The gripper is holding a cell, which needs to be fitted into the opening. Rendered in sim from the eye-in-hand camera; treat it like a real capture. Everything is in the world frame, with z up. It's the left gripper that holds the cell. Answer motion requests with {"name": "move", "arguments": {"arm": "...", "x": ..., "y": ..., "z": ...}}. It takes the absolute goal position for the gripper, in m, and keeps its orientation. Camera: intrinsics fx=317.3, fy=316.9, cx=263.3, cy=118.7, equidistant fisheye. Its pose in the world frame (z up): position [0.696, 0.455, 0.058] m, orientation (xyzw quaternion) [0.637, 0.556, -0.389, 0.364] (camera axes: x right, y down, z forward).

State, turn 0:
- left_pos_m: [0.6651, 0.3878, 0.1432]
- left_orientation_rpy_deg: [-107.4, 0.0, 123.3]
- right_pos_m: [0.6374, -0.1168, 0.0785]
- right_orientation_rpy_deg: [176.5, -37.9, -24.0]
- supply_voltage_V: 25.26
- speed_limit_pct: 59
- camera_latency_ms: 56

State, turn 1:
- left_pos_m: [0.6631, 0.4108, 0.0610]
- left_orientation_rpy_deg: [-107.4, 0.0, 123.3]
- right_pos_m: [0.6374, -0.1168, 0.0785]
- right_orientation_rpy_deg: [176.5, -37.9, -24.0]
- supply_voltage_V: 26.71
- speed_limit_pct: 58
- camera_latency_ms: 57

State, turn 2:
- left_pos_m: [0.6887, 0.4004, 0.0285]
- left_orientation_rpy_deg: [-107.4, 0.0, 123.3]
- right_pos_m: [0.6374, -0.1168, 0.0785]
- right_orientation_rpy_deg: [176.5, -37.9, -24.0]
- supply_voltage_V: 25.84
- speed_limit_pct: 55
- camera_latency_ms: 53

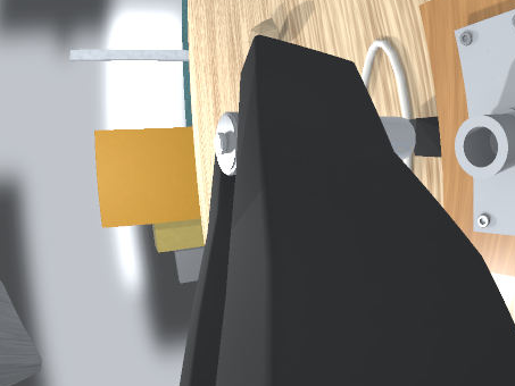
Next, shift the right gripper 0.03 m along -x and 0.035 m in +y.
{"name": "move", "arguments": {"arm": "right", "x": 0.6074, "y": -0.0818, "z": 0.0785}}

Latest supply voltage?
25.84 V
